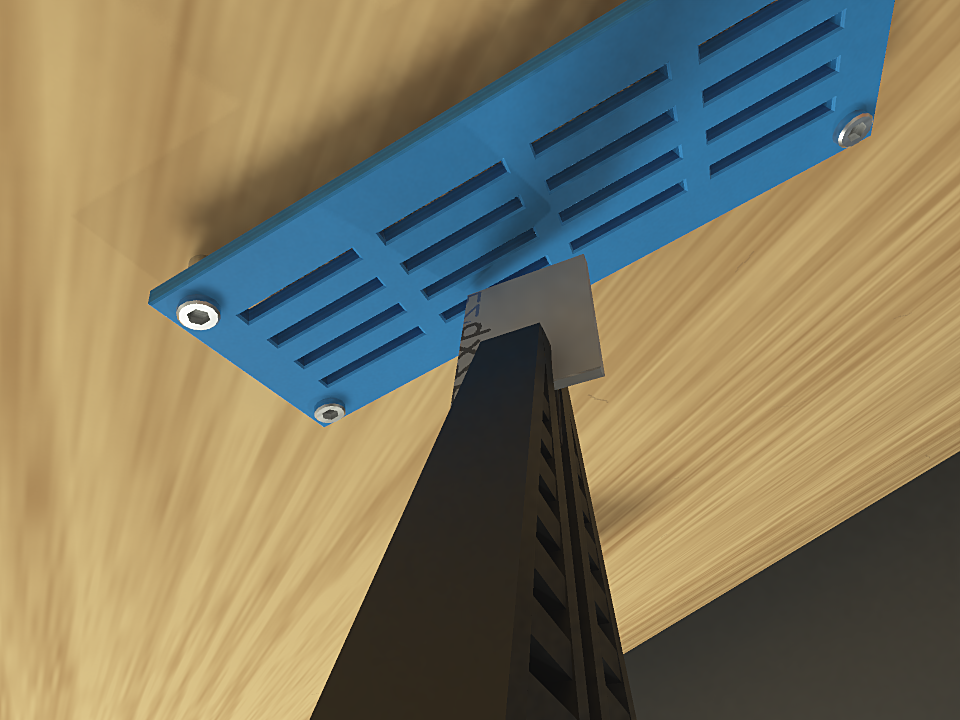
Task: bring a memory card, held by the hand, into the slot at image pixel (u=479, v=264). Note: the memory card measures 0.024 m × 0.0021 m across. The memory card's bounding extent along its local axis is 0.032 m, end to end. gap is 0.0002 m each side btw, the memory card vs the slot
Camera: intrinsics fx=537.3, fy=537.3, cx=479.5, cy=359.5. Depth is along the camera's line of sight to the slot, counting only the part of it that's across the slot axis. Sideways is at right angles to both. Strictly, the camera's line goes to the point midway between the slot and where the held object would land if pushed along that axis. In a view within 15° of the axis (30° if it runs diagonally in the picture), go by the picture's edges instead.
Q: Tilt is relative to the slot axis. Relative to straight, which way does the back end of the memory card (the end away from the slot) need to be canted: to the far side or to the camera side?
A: Far side

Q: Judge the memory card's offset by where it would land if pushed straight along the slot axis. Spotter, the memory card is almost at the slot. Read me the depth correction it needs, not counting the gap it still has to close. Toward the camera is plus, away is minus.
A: +4.6 mm

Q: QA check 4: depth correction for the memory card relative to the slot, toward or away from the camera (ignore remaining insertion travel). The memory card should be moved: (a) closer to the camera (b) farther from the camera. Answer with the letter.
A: a

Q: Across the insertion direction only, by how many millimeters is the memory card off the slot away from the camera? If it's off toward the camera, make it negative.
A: +4.6 mm

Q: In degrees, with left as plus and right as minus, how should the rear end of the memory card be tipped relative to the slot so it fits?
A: -15.5°

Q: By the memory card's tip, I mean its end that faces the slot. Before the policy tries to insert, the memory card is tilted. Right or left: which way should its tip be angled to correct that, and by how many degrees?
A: Left, 15.5 degrees

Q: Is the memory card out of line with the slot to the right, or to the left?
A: right

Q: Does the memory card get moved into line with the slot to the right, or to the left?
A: left

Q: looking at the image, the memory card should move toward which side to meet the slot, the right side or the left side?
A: the left side
